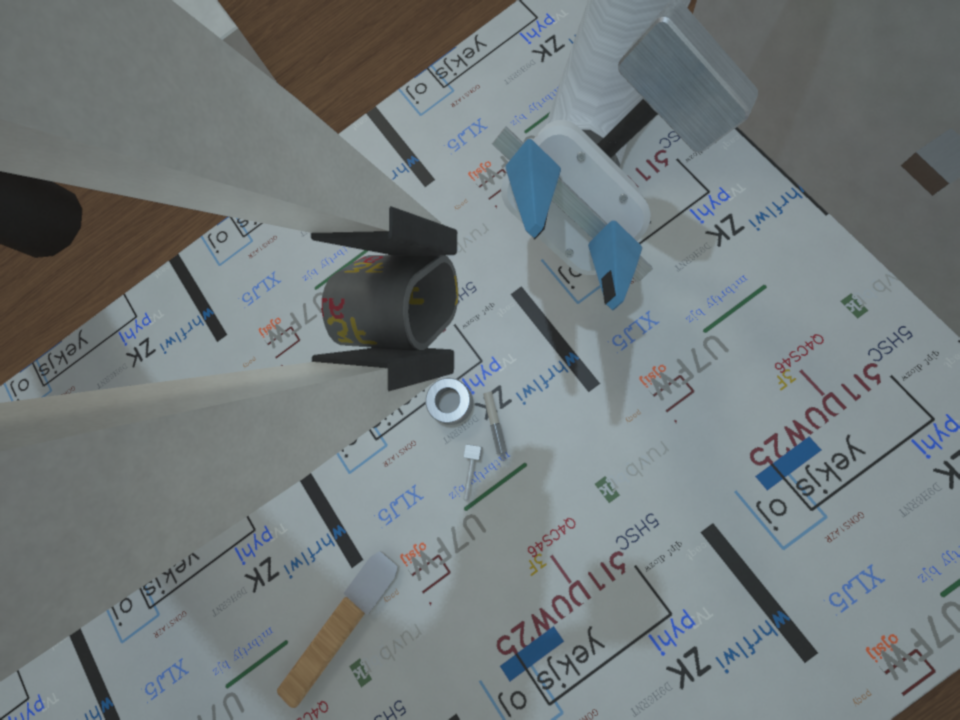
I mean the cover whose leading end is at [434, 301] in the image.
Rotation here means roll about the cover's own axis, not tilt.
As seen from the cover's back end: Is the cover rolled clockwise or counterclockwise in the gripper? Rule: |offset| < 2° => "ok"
Clockwise

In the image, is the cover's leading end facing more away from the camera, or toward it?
Toward
